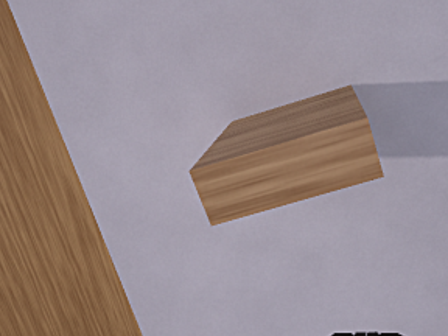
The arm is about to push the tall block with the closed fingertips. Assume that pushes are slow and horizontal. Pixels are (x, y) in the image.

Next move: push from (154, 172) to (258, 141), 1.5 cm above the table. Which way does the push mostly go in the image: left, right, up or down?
right

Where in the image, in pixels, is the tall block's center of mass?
(292, 143)

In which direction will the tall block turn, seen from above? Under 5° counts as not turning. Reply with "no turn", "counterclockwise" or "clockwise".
no turn
